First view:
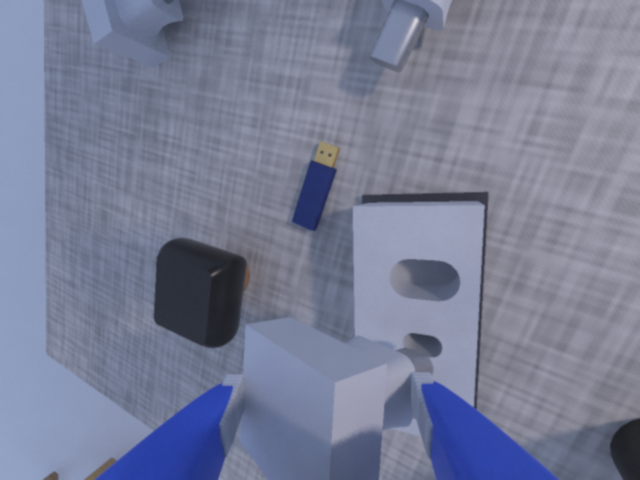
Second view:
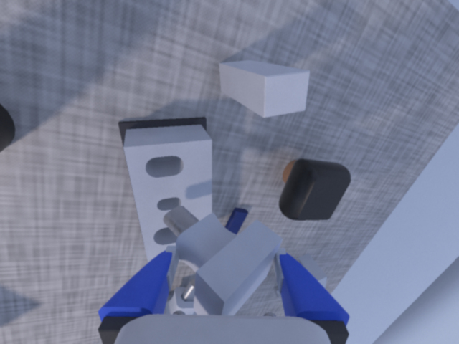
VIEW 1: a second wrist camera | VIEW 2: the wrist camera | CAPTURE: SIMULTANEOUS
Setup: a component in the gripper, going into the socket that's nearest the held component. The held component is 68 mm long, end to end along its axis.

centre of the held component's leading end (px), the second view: (173, 213)

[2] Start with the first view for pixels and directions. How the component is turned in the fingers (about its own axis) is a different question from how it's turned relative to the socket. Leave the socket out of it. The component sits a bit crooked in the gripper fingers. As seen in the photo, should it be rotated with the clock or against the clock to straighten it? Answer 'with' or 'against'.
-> against

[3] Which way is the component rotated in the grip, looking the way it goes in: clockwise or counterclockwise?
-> clockwise
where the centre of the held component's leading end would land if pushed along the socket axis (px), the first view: (418, 347)
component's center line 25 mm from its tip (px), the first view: (376, 378)
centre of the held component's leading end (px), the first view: (415, 363)
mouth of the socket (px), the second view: (169, 204)

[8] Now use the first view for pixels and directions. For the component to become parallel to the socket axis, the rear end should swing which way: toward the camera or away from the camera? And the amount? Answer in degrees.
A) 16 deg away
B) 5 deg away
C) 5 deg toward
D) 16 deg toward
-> B

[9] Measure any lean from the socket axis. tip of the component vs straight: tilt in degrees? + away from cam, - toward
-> +5°
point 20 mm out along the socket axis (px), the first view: (417, 368)
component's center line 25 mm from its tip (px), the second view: (197, 236)
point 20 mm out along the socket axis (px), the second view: (172, 222)
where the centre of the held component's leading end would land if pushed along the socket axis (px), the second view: (171, 202)

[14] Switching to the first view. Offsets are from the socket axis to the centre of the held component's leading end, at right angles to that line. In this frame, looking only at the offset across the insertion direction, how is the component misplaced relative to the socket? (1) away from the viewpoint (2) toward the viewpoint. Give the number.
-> 1

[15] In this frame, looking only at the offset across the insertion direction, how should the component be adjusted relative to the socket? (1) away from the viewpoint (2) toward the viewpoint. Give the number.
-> 2
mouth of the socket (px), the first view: (422, 345)
